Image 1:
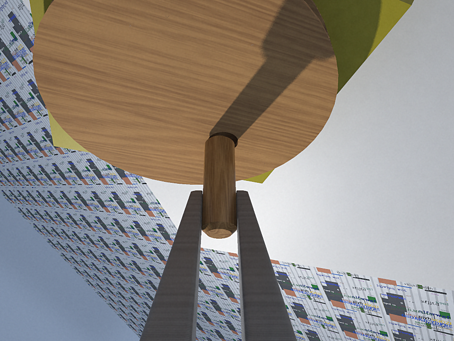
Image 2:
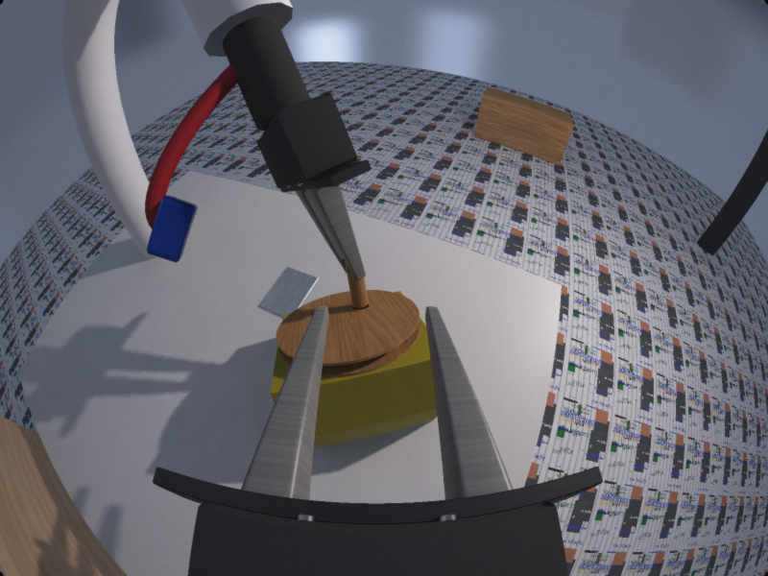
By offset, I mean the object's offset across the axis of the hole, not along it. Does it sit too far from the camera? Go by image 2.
No.
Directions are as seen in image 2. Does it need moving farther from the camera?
Yes.
